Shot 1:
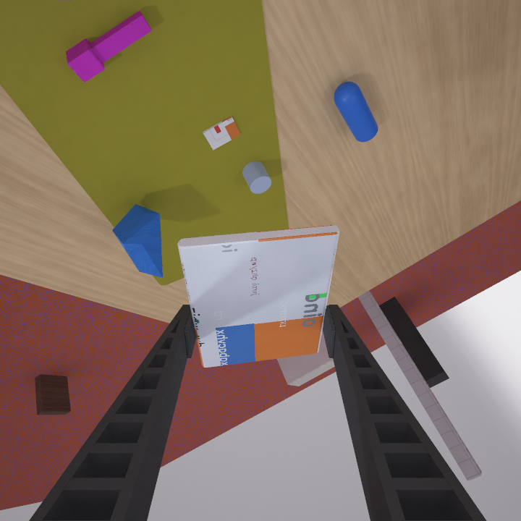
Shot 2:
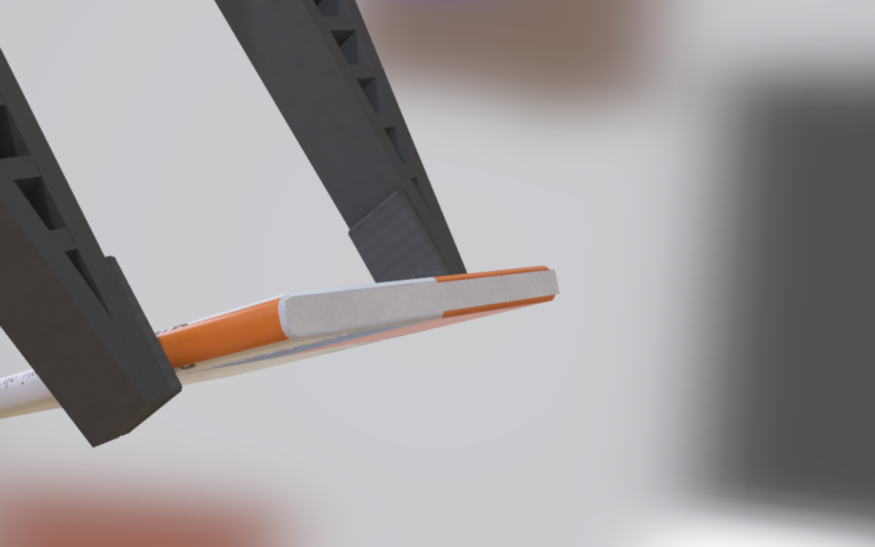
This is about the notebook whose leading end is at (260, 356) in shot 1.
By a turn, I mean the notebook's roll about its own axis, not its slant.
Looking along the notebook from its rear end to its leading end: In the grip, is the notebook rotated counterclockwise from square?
Yes
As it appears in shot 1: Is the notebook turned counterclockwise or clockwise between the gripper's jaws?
Counterclockwise
